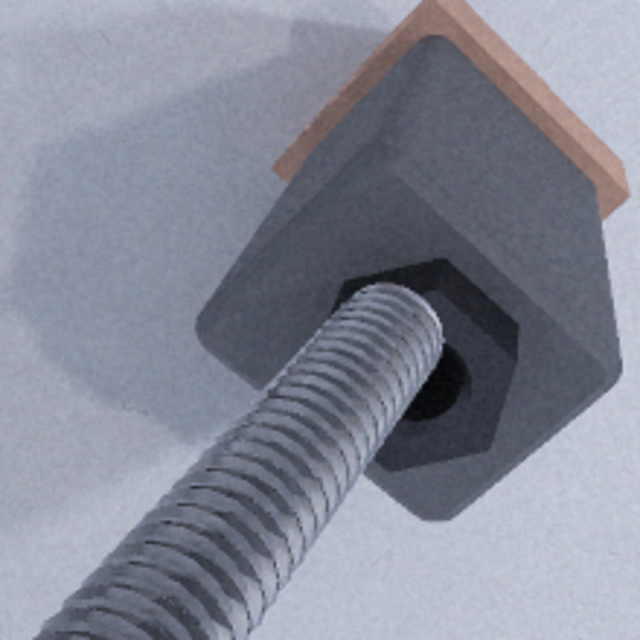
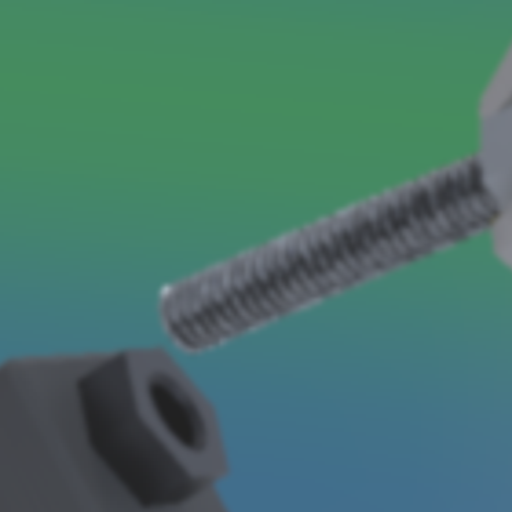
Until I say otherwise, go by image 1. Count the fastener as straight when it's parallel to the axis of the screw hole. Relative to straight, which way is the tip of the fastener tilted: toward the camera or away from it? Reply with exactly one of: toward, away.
toward
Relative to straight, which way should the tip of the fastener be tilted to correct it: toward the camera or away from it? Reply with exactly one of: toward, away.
away
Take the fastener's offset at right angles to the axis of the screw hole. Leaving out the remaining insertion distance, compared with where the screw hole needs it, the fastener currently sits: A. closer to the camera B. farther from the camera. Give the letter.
A
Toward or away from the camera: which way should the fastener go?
Away from the camera
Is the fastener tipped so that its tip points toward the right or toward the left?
Its tip points toward the right.
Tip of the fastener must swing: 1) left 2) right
1
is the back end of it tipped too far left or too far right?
left
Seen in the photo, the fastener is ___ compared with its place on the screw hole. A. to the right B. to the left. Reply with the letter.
B
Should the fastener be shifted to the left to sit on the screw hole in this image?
No
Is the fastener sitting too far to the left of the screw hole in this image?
Yes
